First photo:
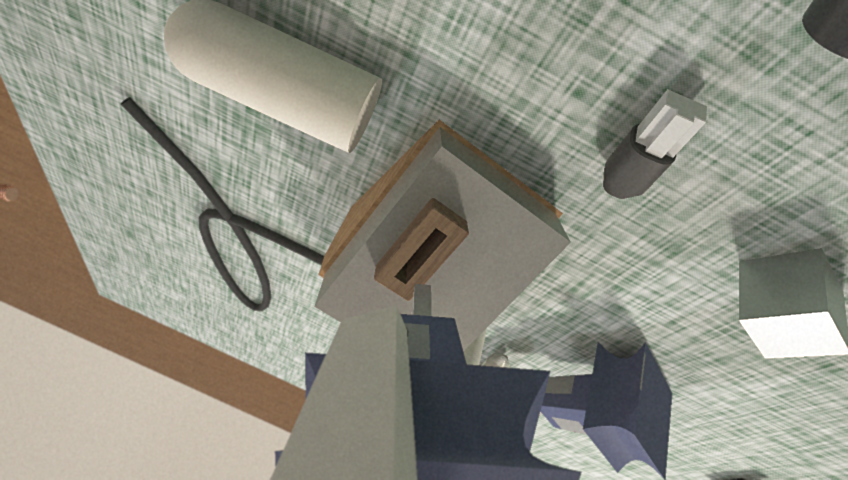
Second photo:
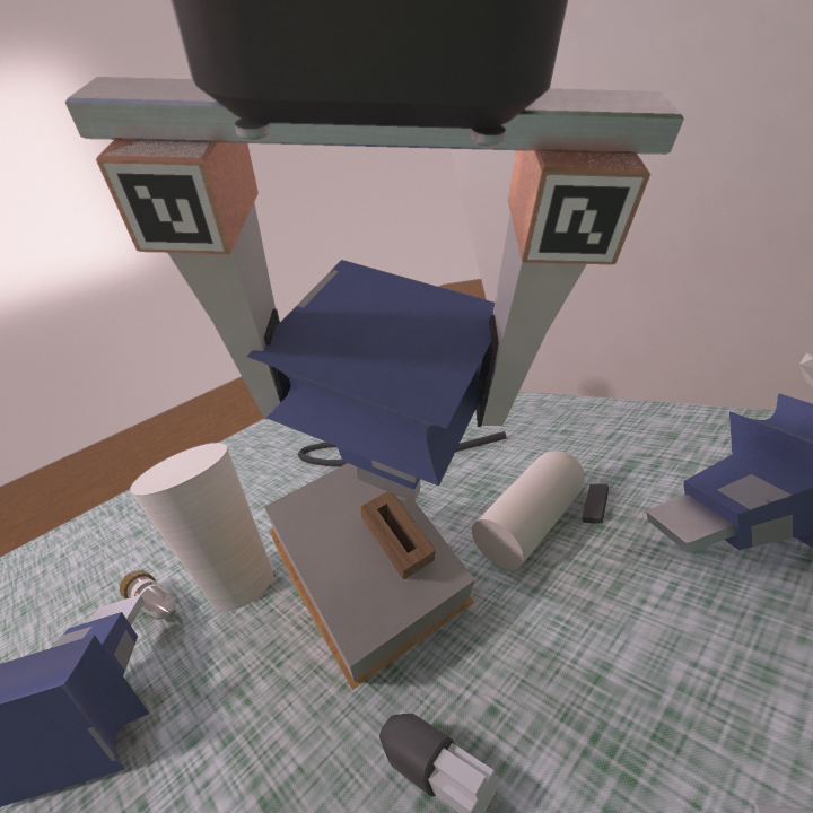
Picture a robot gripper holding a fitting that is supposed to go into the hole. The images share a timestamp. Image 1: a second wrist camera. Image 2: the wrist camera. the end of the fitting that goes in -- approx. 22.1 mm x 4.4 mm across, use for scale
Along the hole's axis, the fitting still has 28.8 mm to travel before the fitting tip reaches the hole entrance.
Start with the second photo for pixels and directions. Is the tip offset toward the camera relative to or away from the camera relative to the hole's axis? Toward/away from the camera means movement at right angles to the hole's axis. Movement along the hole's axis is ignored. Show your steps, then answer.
The second photo: tip at (388, 486), hole at (396, 527)
The first photo: tip at (419, 316), hole at (420, 256)
Let g be the gap along the axis, d the offset away from the second photo's camera, and s the offset to the right in the second photo
s ≈ -3.0 mm
In the second photo it looks 14.2 mm out along the axis: 0.45 g + 0.89 d + 0.01 s = 14.2
In the first photo it looks -0.1 mm across the axis (right is positive): -0.93 d - 0.37 s = -0.1
Solving: g = 29.0 mm, d = 1.3 mm
Final answer: away
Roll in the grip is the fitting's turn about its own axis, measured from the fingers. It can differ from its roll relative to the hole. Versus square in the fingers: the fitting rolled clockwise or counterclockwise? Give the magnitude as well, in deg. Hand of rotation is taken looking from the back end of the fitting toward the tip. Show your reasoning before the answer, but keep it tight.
Across its tip, its midline runs from (362, 475) to (415, 497)
Square in the fingers, that would run from (358, 485) to (418, 487)
So it's rolled about 23° clockwise
Final answer: clockwise, 23°
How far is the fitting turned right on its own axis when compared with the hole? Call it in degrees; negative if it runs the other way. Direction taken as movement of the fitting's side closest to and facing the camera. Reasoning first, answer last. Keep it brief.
Across its tip, its midline runs from (362, 475) to (415, 497)
Matched to the hole, that would run from (373, 465) to (405, 508)
So it's rolled about 32° right
Final answer: +32
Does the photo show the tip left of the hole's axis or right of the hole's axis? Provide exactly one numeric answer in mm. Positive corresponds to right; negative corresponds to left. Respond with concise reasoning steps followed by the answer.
Tip at (388, 486), hole at (396, 527)
Gap along the axis ≈ 28.8 mm
Pushed straight in, it lands at (389, 524)
Its miss has a component of 7.6 px left
Scale that way ≈ 2.53 px/mm
Offset = 7.6 / 2.53 = 3.0 mm
Final answer: -3.0
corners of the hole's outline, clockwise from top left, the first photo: (435, 227), (447, 235), (405, 284), (393, 276)
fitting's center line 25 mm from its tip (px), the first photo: (418, 377)
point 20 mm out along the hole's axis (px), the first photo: (419, 289)
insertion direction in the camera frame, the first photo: [0.00, -0.45, 0.89]
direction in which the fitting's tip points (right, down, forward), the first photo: [0.00, -0.45, 0.89]
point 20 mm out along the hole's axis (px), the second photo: (397, 502)
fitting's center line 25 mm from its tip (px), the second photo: (387, 443)
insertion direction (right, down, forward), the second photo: [-0.02, 0.65, 0.76]
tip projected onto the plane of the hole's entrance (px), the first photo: (419, 265)
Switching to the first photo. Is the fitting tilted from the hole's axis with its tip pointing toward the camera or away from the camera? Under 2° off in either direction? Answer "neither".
neither
